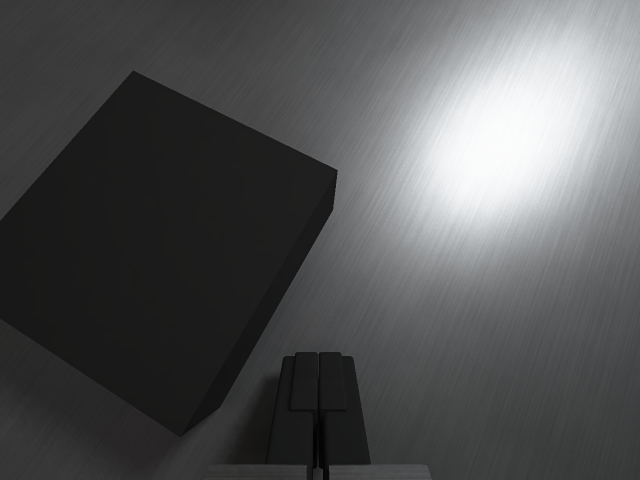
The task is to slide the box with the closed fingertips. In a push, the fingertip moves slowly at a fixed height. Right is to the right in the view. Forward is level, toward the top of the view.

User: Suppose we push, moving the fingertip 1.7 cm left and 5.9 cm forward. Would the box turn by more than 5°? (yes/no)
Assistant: yes

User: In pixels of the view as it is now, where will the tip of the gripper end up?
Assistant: (276, 218)

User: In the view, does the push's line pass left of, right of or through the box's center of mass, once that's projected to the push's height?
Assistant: Right of it
